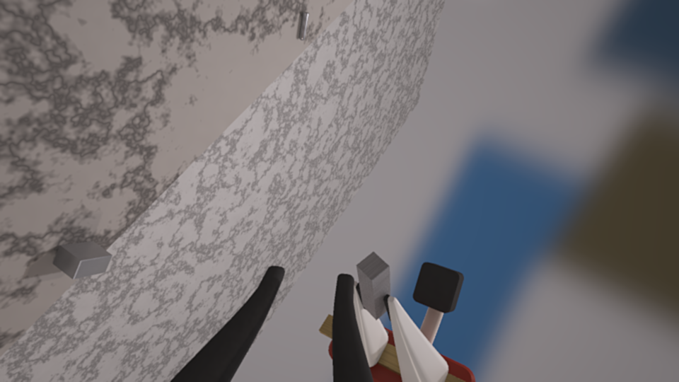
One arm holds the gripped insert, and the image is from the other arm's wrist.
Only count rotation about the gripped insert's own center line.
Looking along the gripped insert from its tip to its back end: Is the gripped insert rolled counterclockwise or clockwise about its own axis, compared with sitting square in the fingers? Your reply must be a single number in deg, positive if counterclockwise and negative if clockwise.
-19

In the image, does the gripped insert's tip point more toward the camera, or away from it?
toward

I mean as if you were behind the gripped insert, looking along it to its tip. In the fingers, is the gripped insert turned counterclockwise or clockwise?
counterclockwise
